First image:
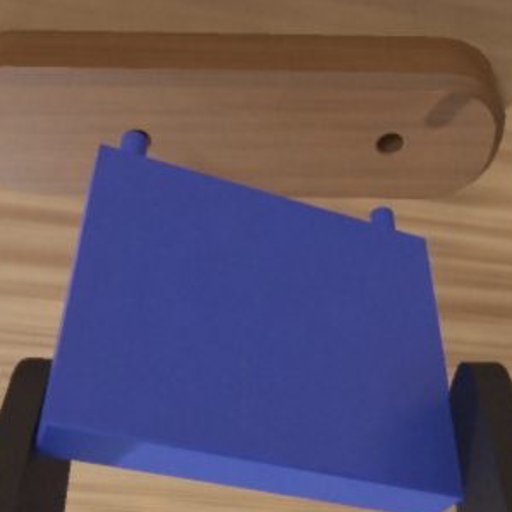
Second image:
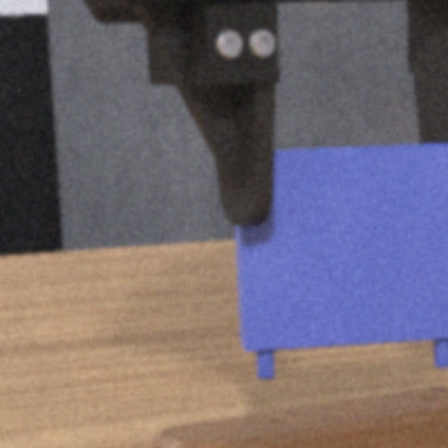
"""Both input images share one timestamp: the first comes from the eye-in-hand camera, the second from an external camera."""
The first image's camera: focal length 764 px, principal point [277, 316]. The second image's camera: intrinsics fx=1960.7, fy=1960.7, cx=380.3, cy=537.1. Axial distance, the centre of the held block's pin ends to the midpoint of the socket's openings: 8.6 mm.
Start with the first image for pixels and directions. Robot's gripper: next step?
Turn the held block 21 degrees counterclockwise, as seen from its back end. Then push it straight in.
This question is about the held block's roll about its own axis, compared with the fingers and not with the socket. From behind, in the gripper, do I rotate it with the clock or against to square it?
against
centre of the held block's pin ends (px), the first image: [264, 178]
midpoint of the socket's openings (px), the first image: [264, 143]
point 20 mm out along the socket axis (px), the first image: [263, 229]
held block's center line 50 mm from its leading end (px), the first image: [261, 458]
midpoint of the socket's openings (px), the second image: [356, 408]
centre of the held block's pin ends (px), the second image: [355, 373]
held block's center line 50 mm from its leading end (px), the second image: [348, 159]
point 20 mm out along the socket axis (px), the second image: [354, 325]
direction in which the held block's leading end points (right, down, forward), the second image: [0.03, 0.97, 0.25]
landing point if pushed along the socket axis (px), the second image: [356, 408]
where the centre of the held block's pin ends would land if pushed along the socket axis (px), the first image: [264, 142]
